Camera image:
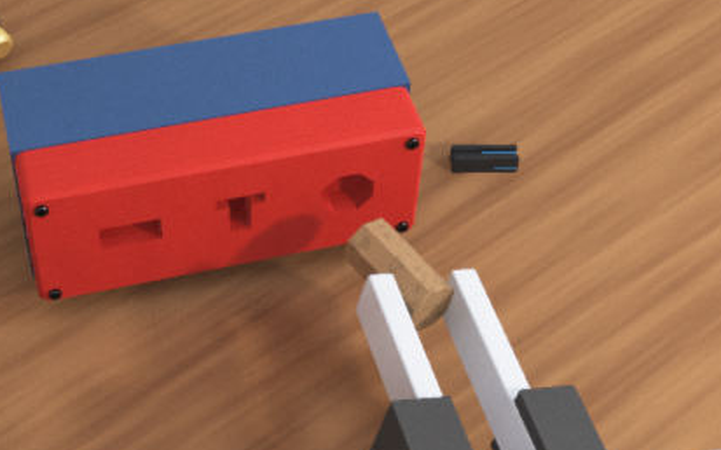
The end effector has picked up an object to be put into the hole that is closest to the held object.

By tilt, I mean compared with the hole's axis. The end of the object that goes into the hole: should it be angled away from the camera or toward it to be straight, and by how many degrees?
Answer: Away from the camera, 6°
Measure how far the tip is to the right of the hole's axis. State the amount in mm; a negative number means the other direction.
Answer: 0.0
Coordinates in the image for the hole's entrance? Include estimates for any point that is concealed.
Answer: (347, 193)
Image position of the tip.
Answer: (365, 240)
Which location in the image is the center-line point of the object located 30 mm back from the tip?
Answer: (422, 299)
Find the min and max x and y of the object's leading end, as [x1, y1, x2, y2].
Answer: [343, 218, 388, 261]
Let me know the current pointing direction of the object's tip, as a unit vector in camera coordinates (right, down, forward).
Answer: [-0.58, -0.61, 0.54]
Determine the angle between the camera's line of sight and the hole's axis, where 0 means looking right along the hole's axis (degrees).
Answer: 51°
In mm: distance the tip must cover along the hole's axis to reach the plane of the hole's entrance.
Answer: 21.5 mm
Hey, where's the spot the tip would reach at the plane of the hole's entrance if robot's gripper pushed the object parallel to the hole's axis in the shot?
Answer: (347, 193)
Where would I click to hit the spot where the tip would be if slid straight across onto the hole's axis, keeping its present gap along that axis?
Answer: (365, 240)
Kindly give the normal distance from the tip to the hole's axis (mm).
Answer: 0.2 mm
